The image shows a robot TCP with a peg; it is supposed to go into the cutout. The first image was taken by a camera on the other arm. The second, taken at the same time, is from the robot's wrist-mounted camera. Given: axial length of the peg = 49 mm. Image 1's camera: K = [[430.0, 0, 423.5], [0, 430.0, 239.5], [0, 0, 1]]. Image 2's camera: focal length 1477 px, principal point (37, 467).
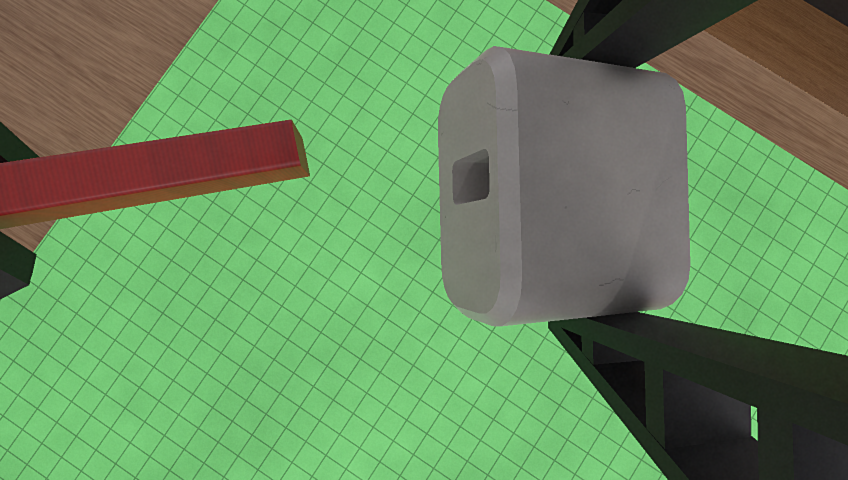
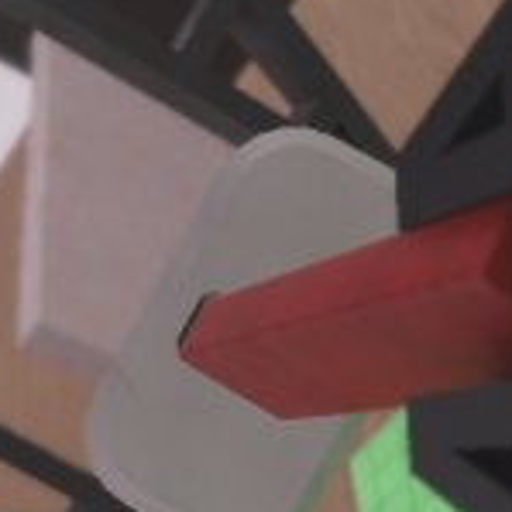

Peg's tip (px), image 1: (301, 150)
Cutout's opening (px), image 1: (469, 178)
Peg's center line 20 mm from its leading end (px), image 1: (147, 175)
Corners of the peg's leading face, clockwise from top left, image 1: (290, 117), (302, 138), (310, 177), (300, 165)
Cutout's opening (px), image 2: (244, 348)
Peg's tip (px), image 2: (247, 360)
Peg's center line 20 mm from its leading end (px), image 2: (350, 337)
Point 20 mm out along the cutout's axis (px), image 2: (266, 338)
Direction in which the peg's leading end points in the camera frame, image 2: [-0.23, 0.01, 0.97]
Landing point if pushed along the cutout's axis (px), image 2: (222, 370)
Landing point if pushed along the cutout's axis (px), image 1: (471, 158)
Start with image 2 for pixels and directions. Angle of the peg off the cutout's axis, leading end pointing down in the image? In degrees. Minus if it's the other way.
3
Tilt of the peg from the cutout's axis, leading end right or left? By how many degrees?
16° left
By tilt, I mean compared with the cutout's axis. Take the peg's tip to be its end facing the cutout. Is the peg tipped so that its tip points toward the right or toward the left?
Its tip points toward the left.
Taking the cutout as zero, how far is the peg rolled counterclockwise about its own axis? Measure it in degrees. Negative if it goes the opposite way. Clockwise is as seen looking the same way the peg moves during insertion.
0
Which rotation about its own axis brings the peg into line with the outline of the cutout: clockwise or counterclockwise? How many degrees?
0°
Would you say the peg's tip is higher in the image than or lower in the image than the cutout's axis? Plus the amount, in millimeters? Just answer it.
2 mm lower
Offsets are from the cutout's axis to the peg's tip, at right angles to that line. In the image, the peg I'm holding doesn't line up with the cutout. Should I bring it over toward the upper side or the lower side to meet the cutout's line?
upper
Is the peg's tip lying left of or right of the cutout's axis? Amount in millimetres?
2 mm left
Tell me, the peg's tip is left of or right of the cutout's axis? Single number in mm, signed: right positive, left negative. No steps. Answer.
-2
